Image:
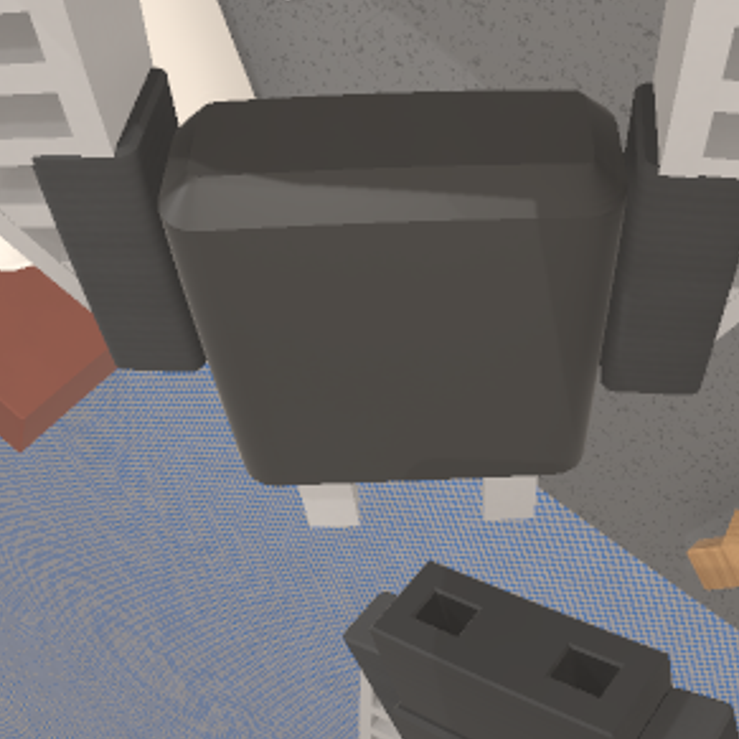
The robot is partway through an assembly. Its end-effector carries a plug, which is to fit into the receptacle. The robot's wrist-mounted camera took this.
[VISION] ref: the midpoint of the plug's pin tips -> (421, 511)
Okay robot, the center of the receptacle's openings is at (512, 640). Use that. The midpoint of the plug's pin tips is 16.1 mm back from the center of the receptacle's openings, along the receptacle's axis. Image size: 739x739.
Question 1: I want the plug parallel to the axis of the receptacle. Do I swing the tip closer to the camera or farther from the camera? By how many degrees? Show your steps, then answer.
If it were straight, the plug would be seen about 48° from end-on
It's seen about 28° from end-on
Its back end leans 48 - 28 = 20° closer to the camera, so its tip points farther from the camera
Answer: 20° closer
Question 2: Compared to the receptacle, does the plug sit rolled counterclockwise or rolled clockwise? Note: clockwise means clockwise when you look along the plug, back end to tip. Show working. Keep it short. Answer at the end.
Across its tip, its midline runs from (311, 515) to (532, 506)
Matched to the receptacle, that would run from (334, 457) to (515, 566)
So it's rolled about 36° counterclockwise
Answer: Counterclockwise
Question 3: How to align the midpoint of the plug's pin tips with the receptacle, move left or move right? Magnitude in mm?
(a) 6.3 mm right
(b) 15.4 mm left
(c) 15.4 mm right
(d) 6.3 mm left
a
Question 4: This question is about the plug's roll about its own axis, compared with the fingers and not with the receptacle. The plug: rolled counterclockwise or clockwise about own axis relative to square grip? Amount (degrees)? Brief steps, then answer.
Across its tip, its midline runs from (311, 515) to (532, 506)
Square in the fingers, that would run from (312, 505) to (532, 516)
So it's rolled about 6° counterclockwise
Answer: 6° counterclockwise
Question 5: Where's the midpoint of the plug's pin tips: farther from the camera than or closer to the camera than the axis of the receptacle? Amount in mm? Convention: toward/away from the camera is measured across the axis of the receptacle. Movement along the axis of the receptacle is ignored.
11.4 mm farther
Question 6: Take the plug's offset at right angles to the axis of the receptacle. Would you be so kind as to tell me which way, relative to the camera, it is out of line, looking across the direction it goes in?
Away from the camera
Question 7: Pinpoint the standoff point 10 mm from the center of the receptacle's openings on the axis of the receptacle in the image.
(498, 591)
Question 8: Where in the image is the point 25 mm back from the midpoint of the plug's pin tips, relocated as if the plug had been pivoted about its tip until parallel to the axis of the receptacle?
(373, 353)
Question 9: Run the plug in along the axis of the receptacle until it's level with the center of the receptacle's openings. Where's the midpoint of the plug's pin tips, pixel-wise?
(448, 593)
